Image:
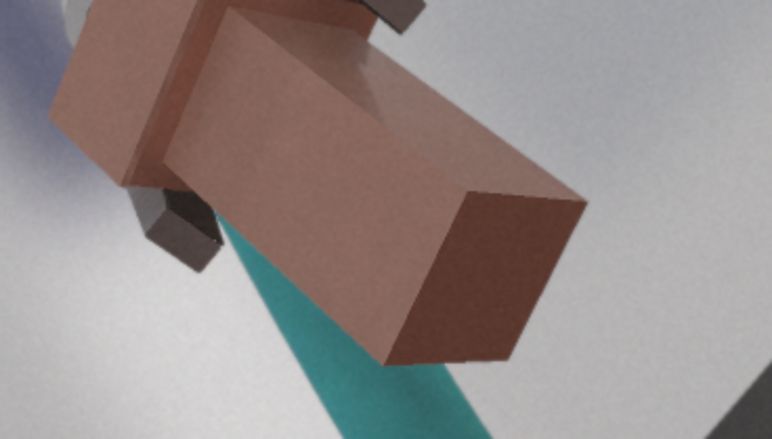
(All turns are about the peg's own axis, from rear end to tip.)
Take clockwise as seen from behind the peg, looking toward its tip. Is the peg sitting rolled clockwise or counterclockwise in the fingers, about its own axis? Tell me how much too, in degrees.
clockwise, 17°

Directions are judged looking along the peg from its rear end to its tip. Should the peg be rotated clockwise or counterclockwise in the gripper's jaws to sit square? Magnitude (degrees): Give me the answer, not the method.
counterclockwise, 17°

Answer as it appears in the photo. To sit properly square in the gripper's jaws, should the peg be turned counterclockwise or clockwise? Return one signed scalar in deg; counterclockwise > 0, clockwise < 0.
-17

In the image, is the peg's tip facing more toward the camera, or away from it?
toward
